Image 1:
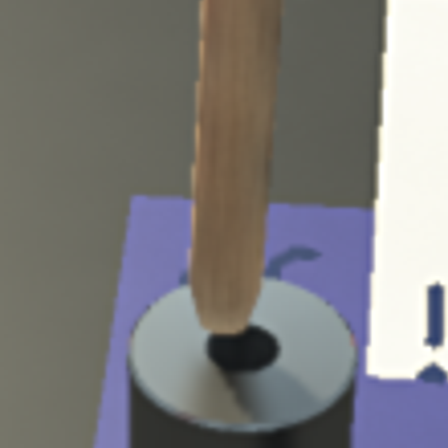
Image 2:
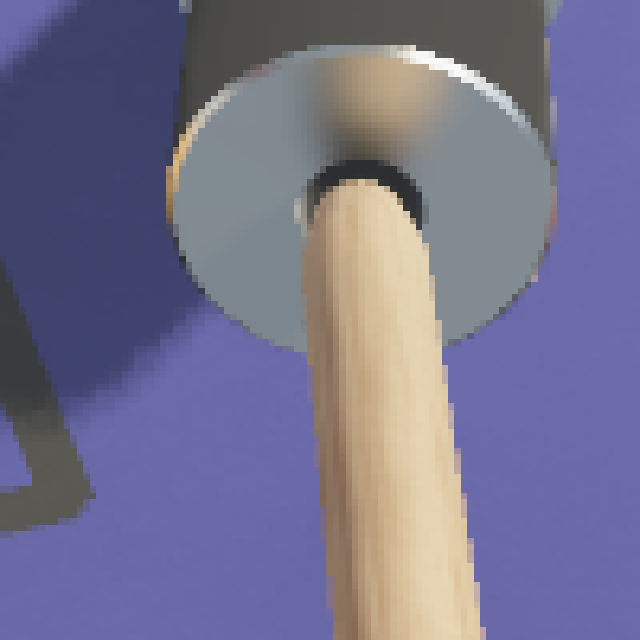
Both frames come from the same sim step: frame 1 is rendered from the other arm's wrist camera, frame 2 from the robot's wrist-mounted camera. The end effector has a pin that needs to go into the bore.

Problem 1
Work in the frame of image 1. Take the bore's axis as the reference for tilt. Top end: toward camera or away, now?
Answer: away
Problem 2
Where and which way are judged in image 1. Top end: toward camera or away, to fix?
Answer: toward
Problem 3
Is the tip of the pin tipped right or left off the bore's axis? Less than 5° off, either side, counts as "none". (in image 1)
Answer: none
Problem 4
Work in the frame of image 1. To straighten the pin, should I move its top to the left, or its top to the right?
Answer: Top to the left
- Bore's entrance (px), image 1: [242, 348]
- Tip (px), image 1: [223, 319]
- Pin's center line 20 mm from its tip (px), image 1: [235, 120]
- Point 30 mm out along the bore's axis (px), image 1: [251, 62]
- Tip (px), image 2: [358, 216]
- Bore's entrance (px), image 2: [361, 211]
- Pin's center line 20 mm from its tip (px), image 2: [389, 475]
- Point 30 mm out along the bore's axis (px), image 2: [349, 615]
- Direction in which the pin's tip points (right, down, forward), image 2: [-0.10, -0.48, 0.87]
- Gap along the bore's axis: 2.8 mm
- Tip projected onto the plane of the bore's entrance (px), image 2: [359, 183]
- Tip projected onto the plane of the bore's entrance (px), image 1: [222, 344]
